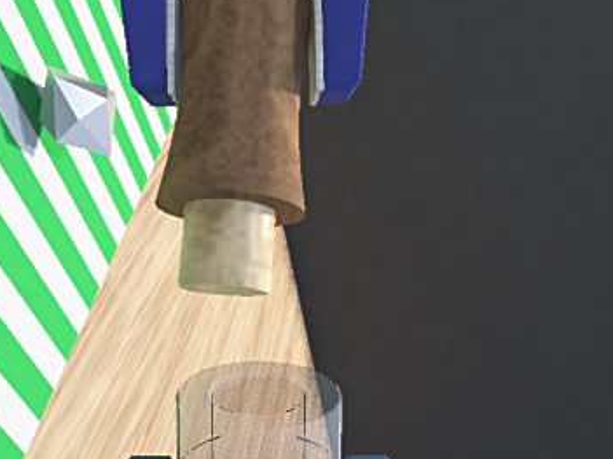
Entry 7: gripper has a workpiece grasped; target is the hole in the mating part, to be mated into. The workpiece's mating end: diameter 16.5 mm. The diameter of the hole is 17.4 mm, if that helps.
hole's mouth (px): [258, 390]
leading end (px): [223, 290]
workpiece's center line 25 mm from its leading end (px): [234, 156]
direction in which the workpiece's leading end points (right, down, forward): [-0.07, 0.96, -0.28]
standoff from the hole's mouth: 20.0 mm
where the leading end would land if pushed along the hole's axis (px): [224, 399]
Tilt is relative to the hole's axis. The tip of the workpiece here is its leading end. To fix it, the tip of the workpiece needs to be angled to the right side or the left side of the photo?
It needs to be angled to the right side.
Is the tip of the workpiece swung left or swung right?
It's swung left.
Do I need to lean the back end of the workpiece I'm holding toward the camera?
Yes.
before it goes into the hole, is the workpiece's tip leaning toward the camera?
yes
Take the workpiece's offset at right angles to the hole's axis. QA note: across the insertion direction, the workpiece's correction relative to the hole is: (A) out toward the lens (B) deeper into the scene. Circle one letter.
B
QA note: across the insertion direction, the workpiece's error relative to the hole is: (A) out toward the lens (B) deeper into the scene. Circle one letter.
A
